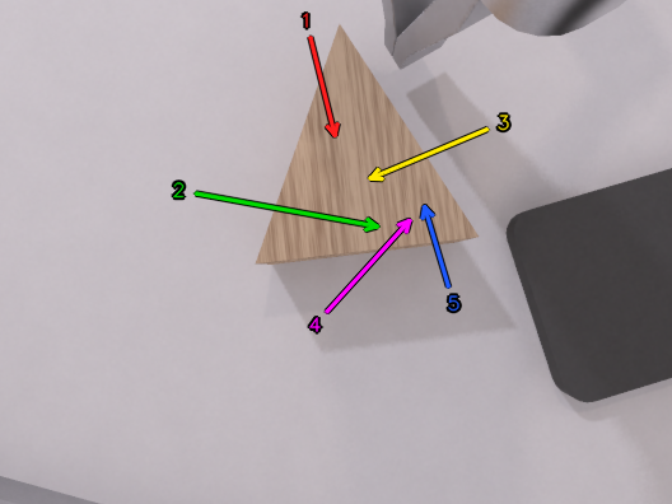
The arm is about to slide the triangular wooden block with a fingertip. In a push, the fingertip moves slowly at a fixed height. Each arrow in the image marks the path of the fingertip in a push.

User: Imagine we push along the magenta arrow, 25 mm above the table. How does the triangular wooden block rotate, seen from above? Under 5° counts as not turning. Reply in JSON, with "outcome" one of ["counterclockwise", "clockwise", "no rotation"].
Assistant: {"outcome": "counterclockwise"}
